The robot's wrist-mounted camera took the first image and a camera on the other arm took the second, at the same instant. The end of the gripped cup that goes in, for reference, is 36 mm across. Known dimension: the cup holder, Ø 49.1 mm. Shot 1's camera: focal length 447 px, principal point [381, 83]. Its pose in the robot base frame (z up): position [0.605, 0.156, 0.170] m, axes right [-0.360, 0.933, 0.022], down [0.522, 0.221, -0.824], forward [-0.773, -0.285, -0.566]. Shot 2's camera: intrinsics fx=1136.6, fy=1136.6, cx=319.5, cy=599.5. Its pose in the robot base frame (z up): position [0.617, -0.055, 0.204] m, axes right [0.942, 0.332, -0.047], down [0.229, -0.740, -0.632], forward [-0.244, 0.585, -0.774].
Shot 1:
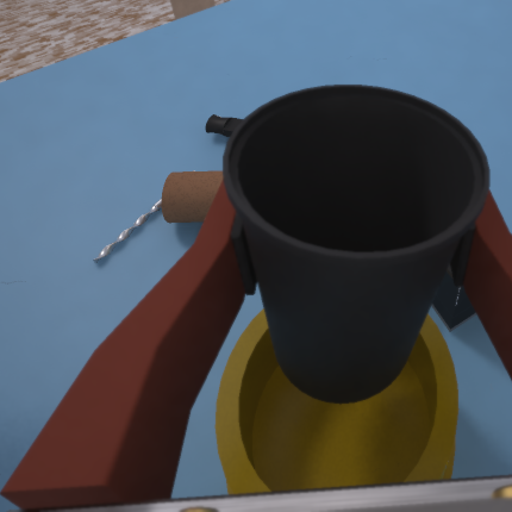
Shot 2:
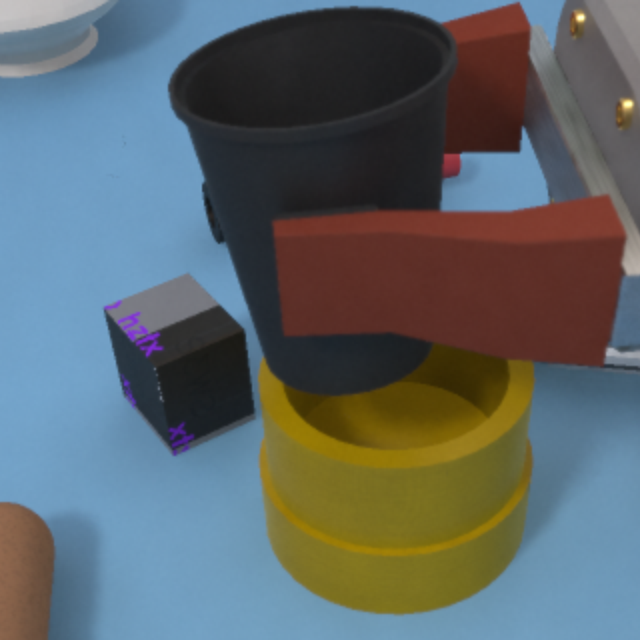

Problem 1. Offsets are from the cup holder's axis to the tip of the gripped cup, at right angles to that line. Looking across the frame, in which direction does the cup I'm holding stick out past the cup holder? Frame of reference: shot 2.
To the left.
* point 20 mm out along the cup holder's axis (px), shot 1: [336, 342]
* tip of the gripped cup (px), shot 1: [343, 326]
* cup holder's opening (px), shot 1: [339, 382]
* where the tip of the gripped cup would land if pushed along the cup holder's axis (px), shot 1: [344, 341]
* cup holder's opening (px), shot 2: [395, 371]
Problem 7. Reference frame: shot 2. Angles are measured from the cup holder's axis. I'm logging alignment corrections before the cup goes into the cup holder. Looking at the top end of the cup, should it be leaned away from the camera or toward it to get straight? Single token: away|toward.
toward
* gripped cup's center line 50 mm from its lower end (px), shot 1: [356, 180]
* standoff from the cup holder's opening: 7.8 mm
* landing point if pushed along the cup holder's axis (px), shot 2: [349, 372]
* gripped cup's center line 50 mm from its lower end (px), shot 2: [316, 109]
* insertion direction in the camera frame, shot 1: [-0.02, 0.82, 0.57]
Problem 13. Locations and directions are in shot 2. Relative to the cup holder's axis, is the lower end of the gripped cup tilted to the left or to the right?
right
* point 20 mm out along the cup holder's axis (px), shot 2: [395, 294]
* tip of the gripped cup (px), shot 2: [348, 343]
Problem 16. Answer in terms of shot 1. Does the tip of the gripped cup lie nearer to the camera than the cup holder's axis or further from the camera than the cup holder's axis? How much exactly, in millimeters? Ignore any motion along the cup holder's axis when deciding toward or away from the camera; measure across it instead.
further, 9.7 mm
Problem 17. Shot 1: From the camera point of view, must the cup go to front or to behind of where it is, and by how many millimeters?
To front, 9.7 mm
